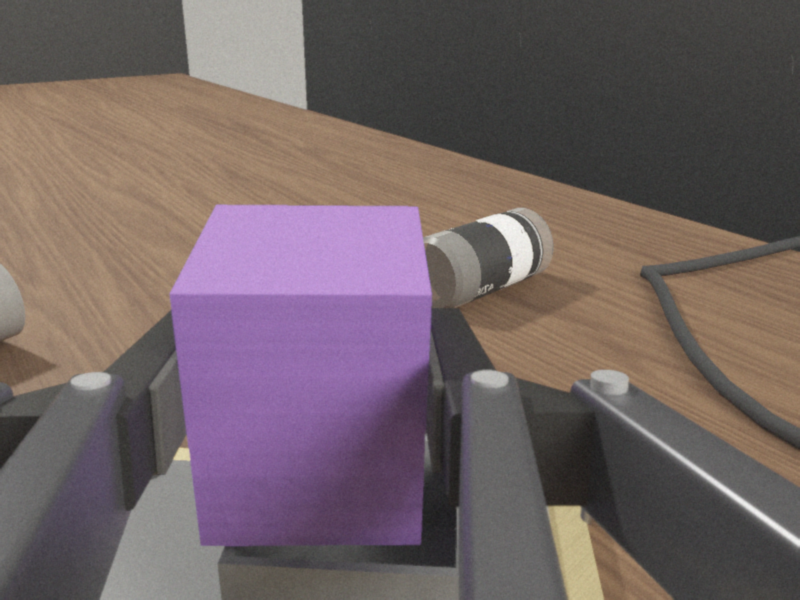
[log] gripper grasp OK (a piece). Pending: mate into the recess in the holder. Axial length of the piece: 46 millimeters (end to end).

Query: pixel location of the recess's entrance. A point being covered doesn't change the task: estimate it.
(357, 493)
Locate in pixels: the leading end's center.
(317, 474)
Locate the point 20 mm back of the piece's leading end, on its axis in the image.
(314, 382)
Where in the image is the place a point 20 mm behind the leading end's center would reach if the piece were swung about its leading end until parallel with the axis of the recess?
(313, 378)
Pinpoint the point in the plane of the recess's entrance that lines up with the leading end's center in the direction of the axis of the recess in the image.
(318, 489)
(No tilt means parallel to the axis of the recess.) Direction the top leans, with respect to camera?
Toward the camera.
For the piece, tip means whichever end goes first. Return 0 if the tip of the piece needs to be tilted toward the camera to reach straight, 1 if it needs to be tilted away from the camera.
0
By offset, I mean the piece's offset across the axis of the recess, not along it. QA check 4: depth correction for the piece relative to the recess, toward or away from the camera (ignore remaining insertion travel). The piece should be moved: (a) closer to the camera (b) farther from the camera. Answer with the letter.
a
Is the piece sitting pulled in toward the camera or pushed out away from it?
Pushed out away from the camera, 1.9 mm.
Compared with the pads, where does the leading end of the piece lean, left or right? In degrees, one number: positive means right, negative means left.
0
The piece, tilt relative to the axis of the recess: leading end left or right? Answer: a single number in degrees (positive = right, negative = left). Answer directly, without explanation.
-1
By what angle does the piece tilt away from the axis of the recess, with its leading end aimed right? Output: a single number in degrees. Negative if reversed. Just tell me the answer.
-1
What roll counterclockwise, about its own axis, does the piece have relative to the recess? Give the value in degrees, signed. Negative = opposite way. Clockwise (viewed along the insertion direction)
6
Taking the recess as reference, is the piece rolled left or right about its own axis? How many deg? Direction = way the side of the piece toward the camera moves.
6° right
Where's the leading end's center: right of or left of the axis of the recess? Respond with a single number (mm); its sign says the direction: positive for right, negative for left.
-7.2
